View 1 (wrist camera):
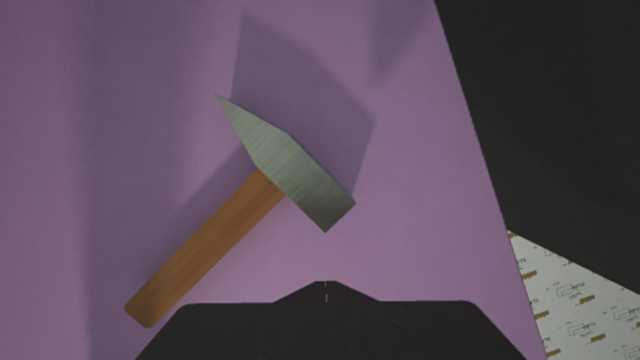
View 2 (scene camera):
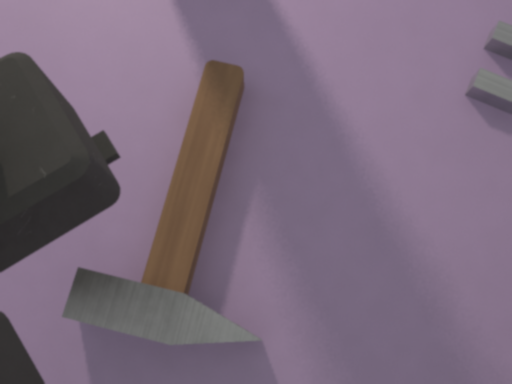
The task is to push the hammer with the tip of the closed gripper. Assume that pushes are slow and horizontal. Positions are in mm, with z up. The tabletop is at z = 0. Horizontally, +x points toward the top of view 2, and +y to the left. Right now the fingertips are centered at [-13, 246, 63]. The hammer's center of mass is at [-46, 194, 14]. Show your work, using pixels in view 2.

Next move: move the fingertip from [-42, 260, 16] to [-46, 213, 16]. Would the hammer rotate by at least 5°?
Center of mass: [155, 299]
Path: [44, 291] to [122, 299]
Looking along the push, its line passes 2 mm right of the center of mass.
That leaves almost no lever to turn it.
Answer: No.
